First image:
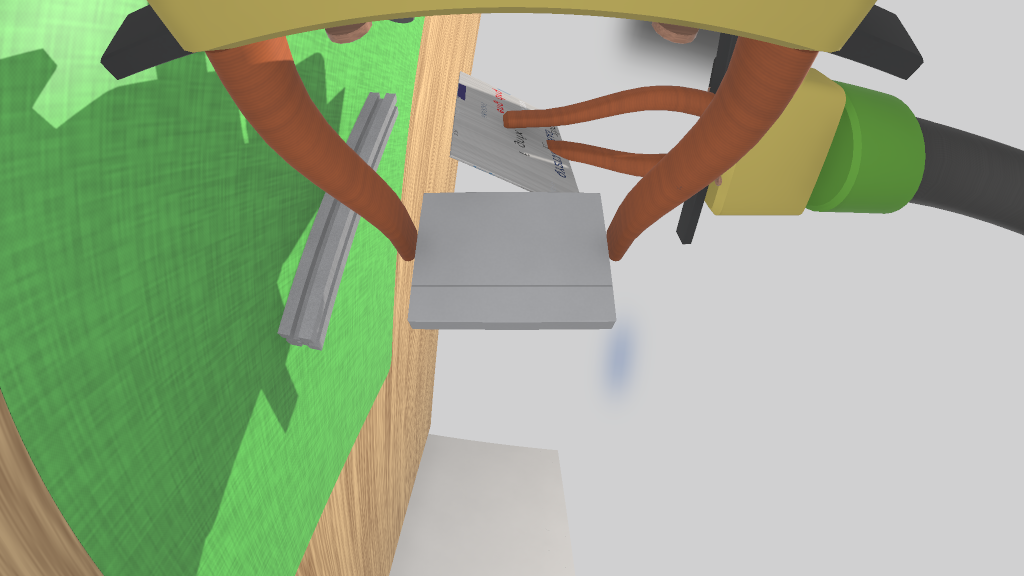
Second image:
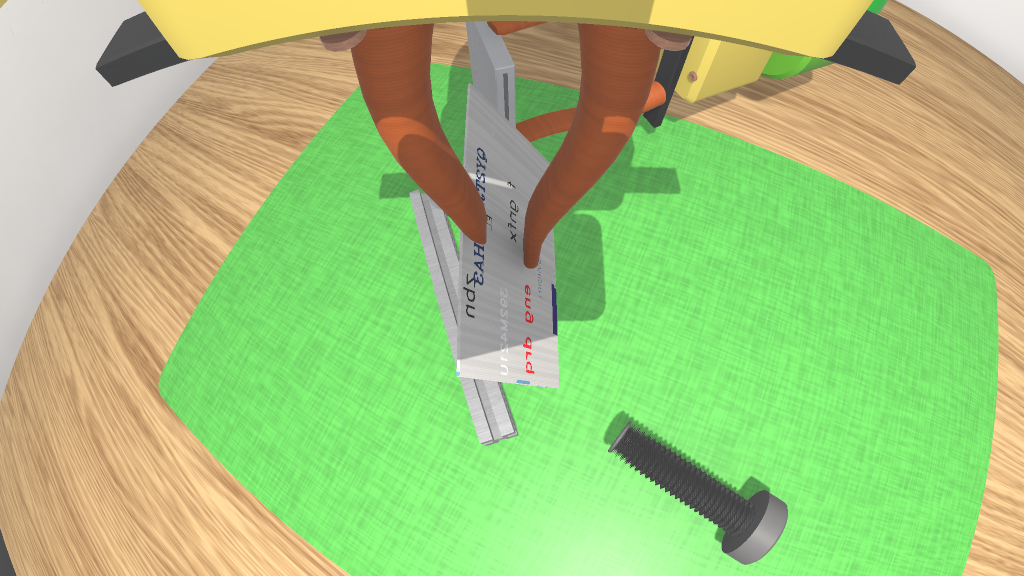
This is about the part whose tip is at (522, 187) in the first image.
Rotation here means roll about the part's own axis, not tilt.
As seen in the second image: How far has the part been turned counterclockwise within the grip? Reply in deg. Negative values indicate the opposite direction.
31
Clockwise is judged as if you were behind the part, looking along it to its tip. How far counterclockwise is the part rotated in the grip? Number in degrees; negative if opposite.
31
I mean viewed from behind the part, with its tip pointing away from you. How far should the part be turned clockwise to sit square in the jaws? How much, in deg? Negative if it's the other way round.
31
